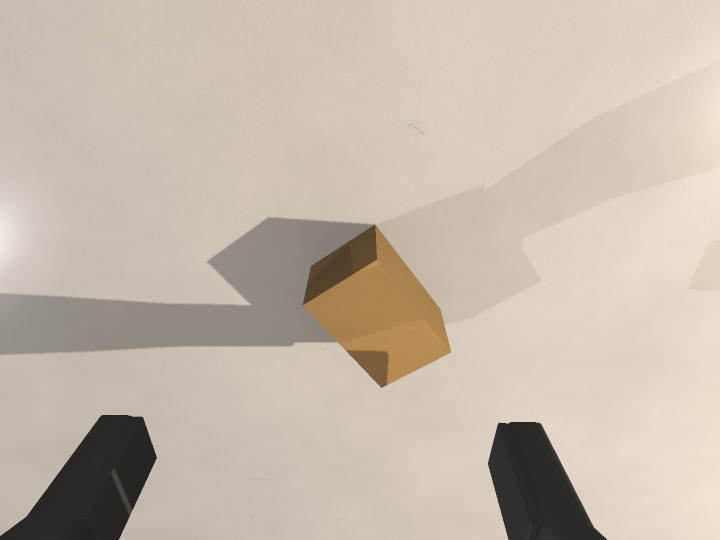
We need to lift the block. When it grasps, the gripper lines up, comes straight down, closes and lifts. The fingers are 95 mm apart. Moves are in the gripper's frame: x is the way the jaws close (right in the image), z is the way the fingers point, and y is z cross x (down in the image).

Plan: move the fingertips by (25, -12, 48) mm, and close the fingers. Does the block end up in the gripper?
Yes

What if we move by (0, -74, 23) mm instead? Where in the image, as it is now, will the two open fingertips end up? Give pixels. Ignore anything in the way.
(121, 148) and (519, 155)

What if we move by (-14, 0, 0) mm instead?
(102, 435) and (442, 441)

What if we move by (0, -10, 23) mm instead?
(174, 354) and (479, 359)

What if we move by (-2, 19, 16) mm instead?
(179, 436) and (465, 441)

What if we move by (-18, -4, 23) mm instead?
(124, 368) and (421, 373)

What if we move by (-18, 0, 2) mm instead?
(89, 430) and (426, 436)

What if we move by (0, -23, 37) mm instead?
(182, 294) and (475, 299)
